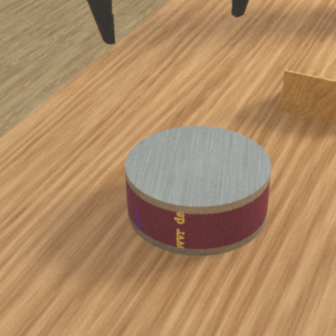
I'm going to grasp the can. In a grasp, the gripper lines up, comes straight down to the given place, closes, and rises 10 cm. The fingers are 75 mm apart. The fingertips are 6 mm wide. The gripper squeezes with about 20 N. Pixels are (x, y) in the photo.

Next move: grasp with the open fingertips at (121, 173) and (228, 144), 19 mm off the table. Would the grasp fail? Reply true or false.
true
